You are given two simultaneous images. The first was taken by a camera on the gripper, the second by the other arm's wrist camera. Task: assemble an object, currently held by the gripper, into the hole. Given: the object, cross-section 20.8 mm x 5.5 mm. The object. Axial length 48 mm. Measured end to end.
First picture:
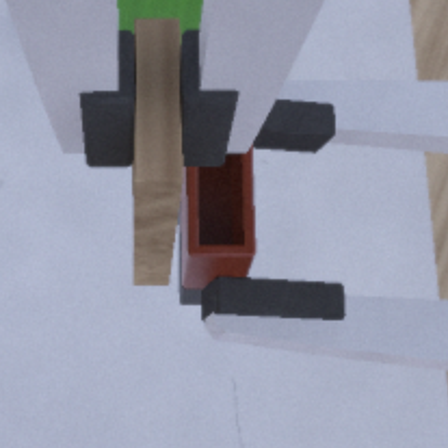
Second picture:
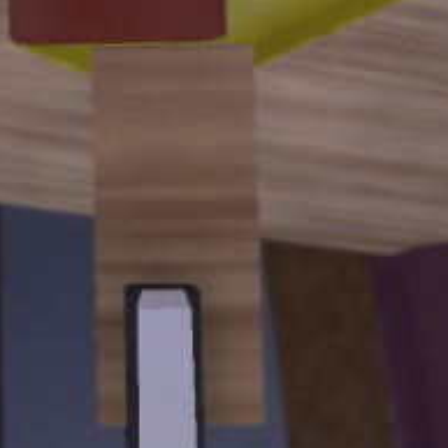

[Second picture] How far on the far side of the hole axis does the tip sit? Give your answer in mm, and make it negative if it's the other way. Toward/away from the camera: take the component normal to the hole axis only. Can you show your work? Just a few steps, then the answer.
The second picture: tip at [170, 45], hole at [117, 41]
The first picture: tip at [150, 221], hole at [220, 176]
Let g be the gap along the axis, d the offset away from the second picture's camera, and s the offset to the right in the second picture
s ≈ 6.8 mm
In the second picture it looks 0.7 mm out along the axis: 1.0 g + 0.06 d = 0.7
In the first picture it looks -9.1 mm across the axis (right is positive): -0.96 d + 0.27 s = -9.1
Solving: g = 0.0 mm, d = 11.4 mm
Answer: 11.4
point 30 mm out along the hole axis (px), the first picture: [236, 101]
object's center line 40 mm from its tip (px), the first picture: [156, 123]
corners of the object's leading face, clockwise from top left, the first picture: [132, 158], [167, 158], [169, 285], [133, 285]
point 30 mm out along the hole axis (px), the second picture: [122, 288]
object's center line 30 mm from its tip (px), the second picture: [176, 277]
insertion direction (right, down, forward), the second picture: [-0.02, -1.00, 0.07]
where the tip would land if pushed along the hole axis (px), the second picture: [170, 45]
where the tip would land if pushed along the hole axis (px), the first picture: [150, 221]
